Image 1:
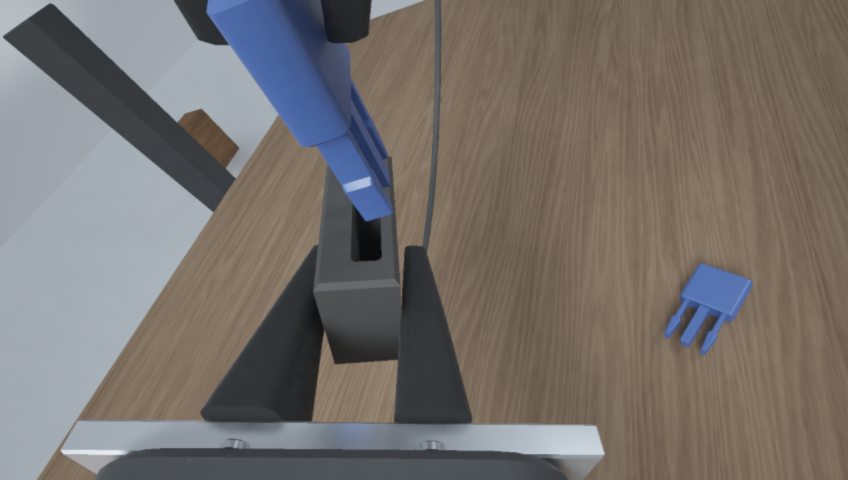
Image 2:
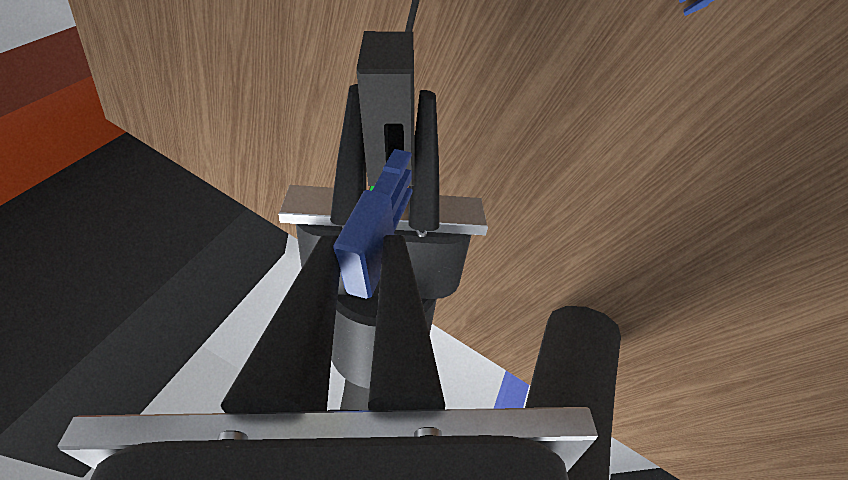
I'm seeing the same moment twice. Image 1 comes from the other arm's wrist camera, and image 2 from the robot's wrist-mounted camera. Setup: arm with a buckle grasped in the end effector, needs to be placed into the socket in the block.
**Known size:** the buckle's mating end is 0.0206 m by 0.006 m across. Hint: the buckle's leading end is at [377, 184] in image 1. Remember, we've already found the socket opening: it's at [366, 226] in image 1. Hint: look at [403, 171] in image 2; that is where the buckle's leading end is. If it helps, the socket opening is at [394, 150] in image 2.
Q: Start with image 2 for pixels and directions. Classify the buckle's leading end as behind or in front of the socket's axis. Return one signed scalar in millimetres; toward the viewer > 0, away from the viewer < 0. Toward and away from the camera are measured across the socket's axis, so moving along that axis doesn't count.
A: -0.3

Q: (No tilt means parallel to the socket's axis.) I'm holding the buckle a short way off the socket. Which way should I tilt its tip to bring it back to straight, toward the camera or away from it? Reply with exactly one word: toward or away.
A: away

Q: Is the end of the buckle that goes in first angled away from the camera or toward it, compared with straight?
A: toward

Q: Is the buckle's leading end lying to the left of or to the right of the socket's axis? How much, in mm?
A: Right, 3.4 mm

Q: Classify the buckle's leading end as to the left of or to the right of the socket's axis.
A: Right

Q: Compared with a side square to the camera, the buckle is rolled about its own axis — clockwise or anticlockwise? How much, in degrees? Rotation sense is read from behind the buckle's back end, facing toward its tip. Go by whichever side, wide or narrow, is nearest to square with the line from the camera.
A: Anticlockwise, 21°

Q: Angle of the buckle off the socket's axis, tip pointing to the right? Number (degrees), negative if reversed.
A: 18

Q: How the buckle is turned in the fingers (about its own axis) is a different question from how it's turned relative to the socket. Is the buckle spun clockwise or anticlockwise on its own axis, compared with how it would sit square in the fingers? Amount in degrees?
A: Anticlockwise, 1°

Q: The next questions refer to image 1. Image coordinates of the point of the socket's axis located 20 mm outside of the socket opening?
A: [358, 156]

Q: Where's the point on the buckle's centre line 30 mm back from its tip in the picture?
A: [306, 59]

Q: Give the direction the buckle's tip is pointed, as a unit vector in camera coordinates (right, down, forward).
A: [0.29, 0.54, 0.79]

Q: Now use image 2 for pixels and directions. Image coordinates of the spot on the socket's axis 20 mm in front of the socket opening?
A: [393, 183]

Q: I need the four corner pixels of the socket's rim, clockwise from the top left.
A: [383, 123], [403, 123], [404, 174], [386, 174]

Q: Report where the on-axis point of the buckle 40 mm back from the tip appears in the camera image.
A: [359, 261]

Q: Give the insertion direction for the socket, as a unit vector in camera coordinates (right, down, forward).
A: [-0.02, -0.72, 0.69]

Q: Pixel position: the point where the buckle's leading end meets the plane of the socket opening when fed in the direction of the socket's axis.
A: [403, 151]

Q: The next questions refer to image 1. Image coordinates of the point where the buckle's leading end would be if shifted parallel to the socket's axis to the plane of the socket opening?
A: [380, 227]

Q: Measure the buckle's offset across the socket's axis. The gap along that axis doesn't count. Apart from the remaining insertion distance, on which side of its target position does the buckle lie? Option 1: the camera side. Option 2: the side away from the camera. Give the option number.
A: 1

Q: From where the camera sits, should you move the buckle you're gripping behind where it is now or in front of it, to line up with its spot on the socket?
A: Behind
